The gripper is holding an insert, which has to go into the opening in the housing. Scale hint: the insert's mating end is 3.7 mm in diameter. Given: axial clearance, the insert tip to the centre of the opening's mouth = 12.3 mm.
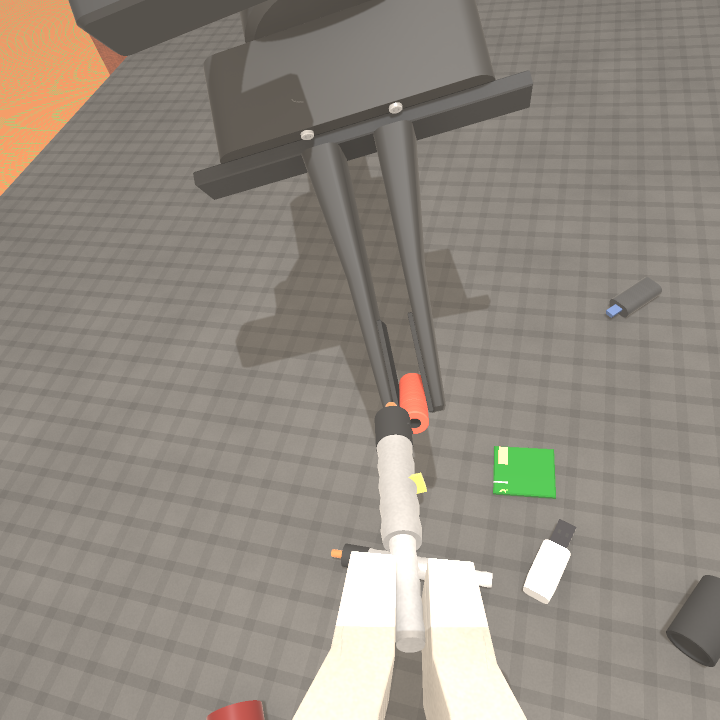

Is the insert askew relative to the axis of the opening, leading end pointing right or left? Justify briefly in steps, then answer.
Leading end at [391, 405]
50 mm back along its center line: [402, 542]
If it were straight, that would be at [392, 532]
The difference has a component of 9.8 px right
At about 4.21 px/mm, that's 9.8 / 4.21 = 2.3 mm
Its rear end leans asin(2.3 / 50) = 3° that way, so its leading end points left
Answer: Left
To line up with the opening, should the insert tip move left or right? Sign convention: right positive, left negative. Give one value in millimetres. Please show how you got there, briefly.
Leading end at [391, 405], opening at [414, 423]
Gap along the axis ≈ 12.3 mm
Pushed straight in, it lands at [390, 382]
Its miss has a component of 22.3 px left
Scale that way ≈ 3.02 px/mm
Offset = 22.3 / 3.02 = 7.4 mm
Answer: 7.4
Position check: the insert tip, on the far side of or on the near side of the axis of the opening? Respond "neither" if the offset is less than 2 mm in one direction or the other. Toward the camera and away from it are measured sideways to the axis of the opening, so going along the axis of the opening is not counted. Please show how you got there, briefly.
Leading end at [391, 405], opening at [414, 423]
Gap along the axis ≈ 12.3 mm
Pushed straight in, it lands at [390, 382]
Its miss has a component of 41.0 px to the near side
Scale that way ≈ 2.43 px/mm
Offset = 41.0 / 2.43 = 16.9 mm
Answer: Near side
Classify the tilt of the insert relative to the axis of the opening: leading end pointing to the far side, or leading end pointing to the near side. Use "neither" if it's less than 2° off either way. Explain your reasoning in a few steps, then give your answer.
Leading end at [391, 405]
50 mm back along its center line: [402, 542]
If it were straight, that would be at [392, 532]
The difference has a component of 10.7 px to the far side
At about 2.9 px/mm, that's 10.7 / 2.9 = 3.7 mm
Its rear end leans asin(3.7 / 50) = 4° that way, so its leading end points to the near side
Answer: Near side
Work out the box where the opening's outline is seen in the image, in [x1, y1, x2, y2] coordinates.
[408, 418, 420, 428]
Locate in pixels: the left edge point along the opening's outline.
[408, 423]
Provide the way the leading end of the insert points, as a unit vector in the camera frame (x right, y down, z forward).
[-0.01, -0.59, 0.81]
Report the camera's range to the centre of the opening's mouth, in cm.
20.4 cm
